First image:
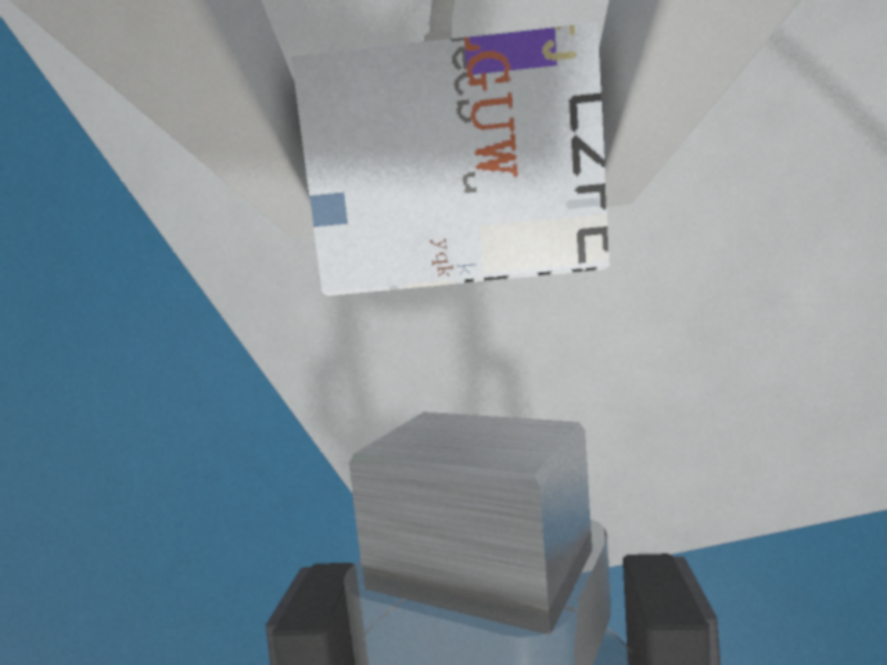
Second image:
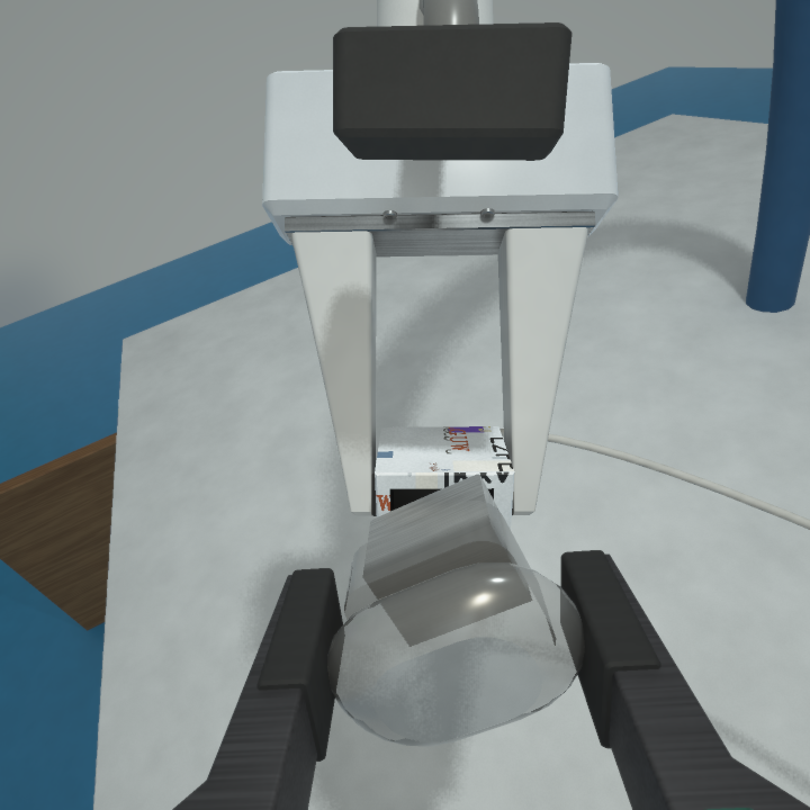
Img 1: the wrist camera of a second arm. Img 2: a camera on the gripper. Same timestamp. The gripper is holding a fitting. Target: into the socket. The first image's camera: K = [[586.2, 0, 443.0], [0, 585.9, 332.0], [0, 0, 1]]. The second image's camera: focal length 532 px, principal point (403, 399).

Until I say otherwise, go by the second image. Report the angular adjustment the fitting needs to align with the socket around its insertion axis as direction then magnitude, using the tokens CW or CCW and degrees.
CW 26.6

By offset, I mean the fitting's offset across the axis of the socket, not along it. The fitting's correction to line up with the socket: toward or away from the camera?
Away

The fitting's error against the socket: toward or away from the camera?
Toward

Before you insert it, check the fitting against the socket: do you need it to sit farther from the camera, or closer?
Farther

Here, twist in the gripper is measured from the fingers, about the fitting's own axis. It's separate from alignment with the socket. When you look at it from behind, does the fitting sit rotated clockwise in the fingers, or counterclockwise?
counterclockwise

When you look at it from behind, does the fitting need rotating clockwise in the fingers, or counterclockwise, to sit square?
clockwise

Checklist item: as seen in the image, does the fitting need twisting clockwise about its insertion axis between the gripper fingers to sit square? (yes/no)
Yes
